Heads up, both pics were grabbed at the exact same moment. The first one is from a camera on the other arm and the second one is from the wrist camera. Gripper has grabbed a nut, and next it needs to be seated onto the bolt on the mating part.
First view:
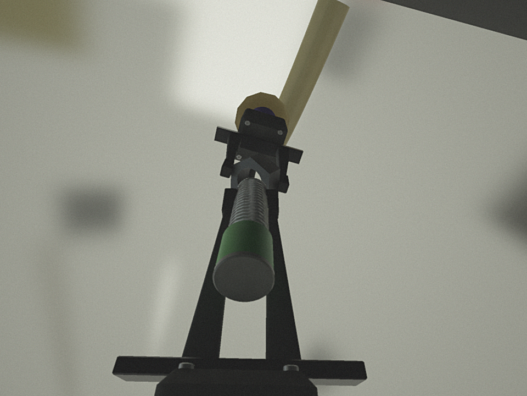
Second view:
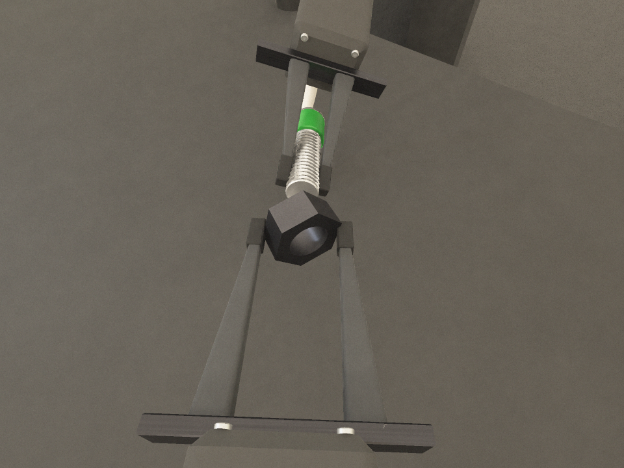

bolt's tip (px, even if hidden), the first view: [252, 191]
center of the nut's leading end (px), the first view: [249, 181]
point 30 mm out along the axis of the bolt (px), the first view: [253, 174]
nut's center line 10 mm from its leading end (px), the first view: [255, 178]
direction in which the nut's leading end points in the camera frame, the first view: [-0.46, 0.29, -0.84]
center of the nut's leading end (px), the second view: [294, 218]
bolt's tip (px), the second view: [302, 193]
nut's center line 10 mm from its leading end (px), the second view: [302, 231]
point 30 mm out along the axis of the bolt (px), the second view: [298, 232]
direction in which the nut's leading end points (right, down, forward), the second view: [-0.43, -0.70, 0.57]
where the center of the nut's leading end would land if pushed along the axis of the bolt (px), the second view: [298, 186]
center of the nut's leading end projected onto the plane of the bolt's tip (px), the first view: [247, 197]
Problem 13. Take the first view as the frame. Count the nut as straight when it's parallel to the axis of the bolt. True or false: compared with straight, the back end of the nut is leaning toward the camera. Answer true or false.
false
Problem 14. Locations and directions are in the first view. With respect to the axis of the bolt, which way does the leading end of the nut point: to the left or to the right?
left
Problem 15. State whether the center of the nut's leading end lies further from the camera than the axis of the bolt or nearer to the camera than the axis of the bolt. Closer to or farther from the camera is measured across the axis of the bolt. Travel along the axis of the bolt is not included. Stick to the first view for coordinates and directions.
further
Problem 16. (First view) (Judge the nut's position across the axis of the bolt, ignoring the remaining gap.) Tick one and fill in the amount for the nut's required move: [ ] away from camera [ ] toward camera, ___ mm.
Toward camera, 4.4 mm
